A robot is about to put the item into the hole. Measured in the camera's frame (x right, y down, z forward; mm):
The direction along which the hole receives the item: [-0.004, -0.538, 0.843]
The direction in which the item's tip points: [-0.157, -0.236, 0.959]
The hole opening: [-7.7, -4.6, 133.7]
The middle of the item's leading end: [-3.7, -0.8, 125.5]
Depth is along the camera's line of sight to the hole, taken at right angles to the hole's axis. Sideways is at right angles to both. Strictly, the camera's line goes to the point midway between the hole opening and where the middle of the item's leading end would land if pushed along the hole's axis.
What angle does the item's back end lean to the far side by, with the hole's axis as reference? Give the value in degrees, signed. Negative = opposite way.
-19
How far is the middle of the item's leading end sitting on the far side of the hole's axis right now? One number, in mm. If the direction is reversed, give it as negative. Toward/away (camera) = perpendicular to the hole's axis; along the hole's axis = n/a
-1.5
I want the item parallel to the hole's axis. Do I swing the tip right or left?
Right
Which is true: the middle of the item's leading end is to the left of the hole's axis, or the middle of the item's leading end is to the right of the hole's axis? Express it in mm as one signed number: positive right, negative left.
3.8
